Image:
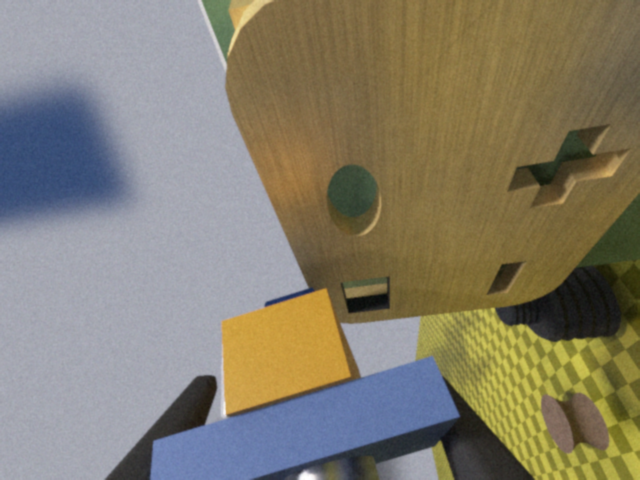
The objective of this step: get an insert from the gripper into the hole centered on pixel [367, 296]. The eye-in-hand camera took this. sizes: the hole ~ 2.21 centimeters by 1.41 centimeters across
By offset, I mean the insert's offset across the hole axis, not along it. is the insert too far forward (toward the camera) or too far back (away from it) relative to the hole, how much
too far forward, 4.2 mm
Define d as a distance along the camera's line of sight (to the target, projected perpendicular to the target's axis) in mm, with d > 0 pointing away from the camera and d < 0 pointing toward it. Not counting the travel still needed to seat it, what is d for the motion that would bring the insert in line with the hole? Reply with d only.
4.2
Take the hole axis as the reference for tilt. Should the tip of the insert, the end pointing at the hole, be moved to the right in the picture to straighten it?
Yes
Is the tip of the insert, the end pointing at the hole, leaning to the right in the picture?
No
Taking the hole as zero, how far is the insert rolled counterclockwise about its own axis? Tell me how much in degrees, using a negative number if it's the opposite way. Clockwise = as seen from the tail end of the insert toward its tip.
+2
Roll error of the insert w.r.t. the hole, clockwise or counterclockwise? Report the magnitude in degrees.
counterclockwise, 2 deg
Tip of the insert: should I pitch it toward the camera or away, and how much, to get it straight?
Toward, 2°
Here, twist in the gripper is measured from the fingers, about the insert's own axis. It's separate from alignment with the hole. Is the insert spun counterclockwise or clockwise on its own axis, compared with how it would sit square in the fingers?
counterclockwise
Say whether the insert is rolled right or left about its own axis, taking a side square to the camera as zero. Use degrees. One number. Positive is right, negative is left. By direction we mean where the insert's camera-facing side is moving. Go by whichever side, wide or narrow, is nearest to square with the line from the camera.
-10
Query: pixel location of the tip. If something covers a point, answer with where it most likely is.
(298, 310)
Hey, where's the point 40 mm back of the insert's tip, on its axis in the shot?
(332, 473)
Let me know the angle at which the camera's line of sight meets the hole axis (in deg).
64 deg
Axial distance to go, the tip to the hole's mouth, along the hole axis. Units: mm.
4.8 mm
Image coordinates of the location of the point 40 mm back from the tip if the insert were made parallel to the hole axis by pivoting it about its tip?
(300, 478)
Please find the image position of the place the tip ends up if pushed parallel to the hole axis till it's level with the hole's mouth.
(298, 295)
